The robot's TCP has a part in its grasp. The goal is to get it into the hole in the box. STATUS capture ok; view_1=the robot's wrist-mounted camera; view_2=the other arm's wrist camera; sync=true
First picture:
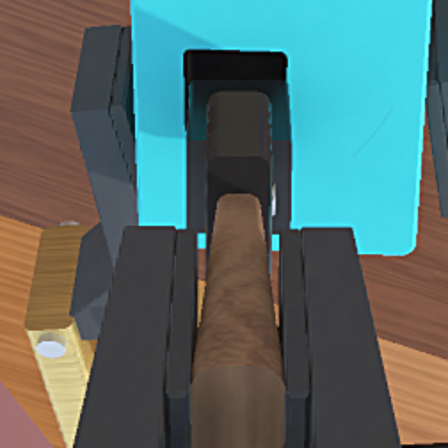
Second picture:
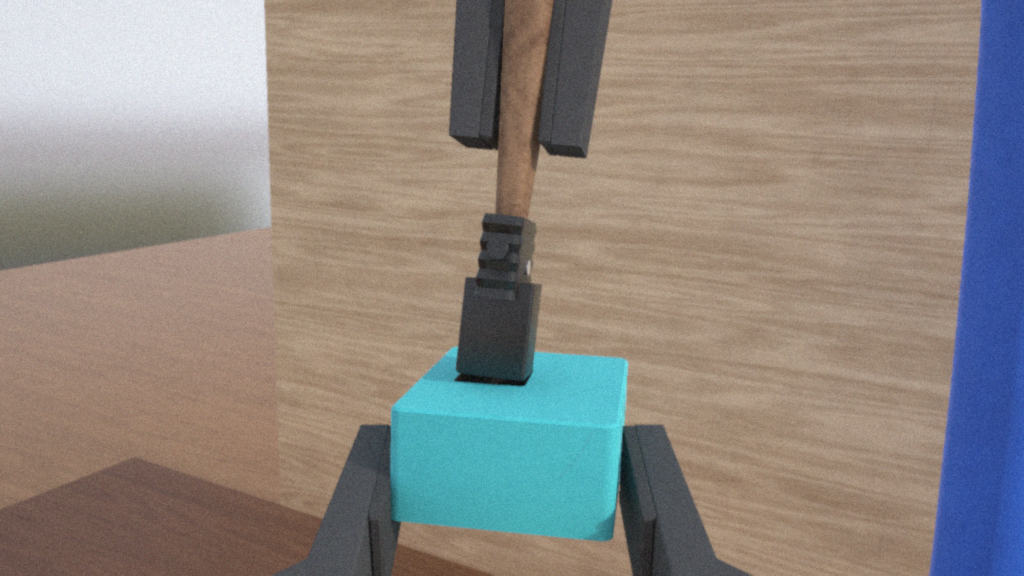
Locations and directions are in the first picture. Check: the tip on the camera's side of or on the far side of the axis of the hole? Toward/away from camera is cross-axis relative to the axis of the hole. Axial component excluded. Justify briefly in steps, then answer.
The first picture: tip at [239, 122], hole at [235, 93]
The second picture: tip at [494, 373], hole at [494, 375]
Let g be the gap along the axis, d the offset away from the first picture's camera, and s the offset to the right in the first picture
s ≈ 0.8 mm
In the first picture it looks 3.6 mm out along the axis: 0.56 g + 0.83 d = 3.6
In the second picture it looks 0.3 mm out along the axis: 0.97 g - 0.24 d - 0.06 s = 0.3
Solving: g = 1.2 mm, d = 3.5 mm
Answer: far side
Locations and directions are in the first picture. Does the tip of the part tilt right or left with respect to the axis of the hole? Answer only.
left
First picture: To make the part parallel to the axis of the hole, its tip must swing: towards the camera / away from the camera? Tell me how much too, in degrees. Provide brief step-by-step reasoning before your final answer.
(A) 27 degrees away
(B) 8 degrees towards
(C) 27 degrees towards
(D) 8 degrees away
Tip at [239, 122]
50 mm back along its center line: [237, 347]
If it were straight, that would be at [211, 403]
The difference has a component of 53.8 px towards the camera
At about 7.42 px/mm, that's 53.8 / 7.42 = 7.3 mm
Its rear end leans asin(7.3 / 50) = 8° that way, so its tip points away from the camera
Answer: B
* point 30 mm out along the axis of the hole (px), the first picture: [219, 242]
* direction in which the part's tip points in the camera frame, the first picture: [0.00, -0.34, 0.94]
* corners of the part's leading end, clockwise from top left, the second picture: [456, 372], [469, 366], [530, 373], [522, 381]
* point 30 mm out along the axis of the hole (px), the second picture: [500, 216]
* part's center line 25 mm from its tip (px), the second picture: [509, 238]
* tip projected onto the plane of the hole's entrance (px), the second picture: [494, 380]
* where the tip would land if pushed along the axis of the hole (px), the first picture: [239, 116]
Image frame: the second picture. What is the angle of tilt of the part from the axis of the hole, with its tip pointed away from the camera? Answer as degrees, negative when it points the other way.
-8
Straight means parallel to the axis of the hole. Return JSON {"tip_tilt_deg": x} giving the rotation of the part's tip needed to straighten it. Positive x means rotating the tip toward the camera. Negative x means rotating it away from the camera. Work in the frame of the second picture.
{"tip_tilt_deg": -8}
